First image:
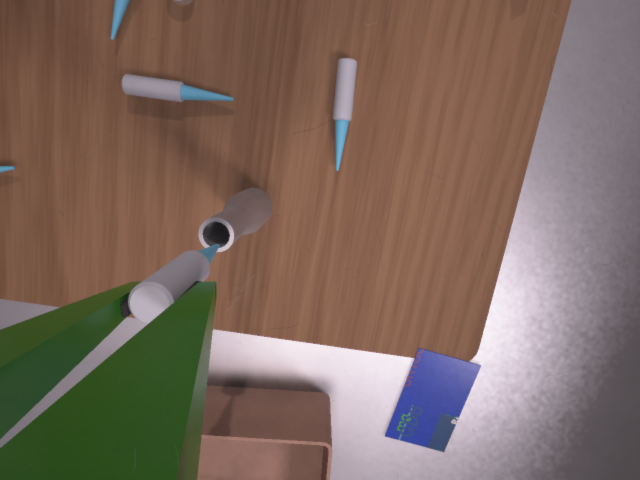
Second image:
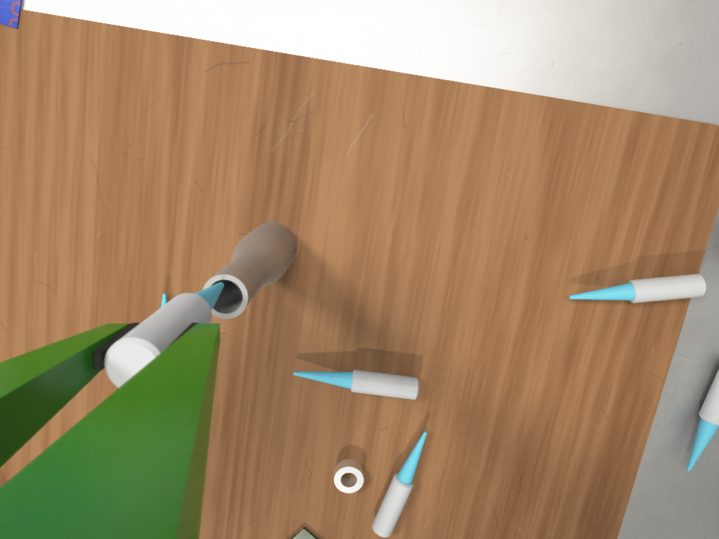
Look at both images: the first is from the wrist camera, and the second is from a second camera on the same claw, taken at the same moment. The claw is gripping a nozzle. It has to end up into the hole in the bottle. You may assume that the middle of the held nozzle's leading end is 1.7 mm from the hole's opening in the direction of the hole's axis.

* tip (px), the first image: (217, 245)
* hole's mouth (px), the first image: (216, 235)
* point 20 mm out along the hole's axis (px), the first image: (203, 244)
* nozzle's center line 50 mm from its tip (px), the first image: (179, 278)
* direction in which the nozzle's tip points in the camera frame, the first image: [0.00, -0.21, 0.98]
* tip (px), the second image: (221, 284)
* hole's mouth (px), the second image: (224, 296)
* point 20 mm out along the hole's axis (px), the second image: (209, 313)
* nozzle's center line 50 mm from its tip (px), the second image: (171, 331)
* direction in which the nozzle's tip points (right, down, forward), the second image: [0.00, -0.21, 0.98]
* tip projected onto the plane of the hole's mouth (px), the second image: (222, 283)
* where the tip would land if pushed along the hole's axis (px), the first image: (218, 245)

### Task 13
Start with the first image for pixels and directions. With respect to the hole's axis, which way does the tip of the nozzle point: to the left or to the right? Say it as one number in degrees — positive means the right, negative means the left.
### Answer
0

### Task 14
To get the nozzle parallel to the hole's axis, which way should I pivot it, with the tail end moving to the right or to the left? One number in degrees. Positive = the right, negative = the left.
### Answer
0

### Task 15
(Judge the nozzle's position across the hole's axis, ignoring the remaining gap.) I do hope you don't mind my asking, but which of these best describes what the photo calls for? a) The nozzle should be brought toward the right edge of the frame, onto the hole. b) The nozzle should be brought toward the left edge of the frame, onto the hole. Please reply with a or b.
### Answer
b

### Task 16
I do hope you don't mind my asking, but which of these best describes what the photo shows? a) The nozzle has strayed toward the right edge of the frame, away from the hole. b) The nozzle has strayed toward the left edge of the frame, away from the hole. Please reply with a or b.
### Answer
a

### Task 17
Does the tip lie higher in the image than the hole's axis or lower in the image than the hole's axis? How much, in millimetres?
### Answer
lower, 5 mm

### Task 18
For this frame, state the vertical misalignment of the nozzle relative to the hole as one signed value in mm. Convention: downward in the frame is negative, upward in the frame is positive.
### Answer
-5 mm
